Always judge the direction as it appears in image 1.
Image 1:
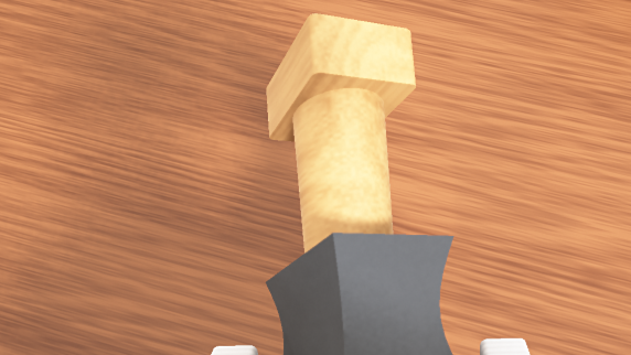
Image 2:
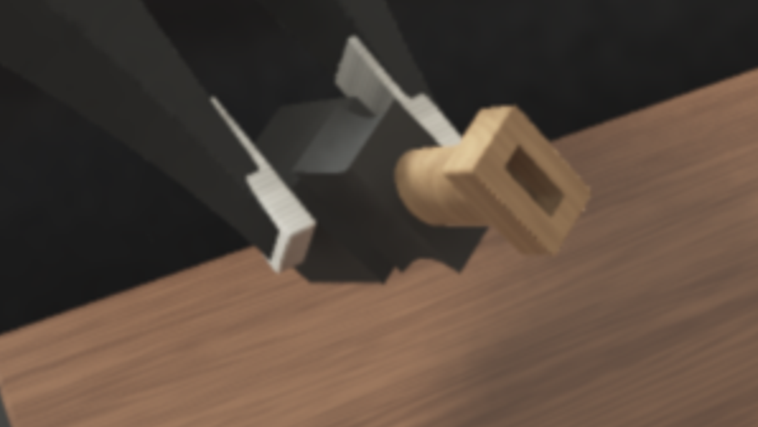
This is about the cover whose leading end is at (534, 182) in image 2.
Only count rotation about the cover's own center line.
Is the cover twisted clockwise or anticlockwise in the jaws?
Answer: clockwise
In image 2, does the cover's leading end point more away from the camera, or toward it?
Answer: toward
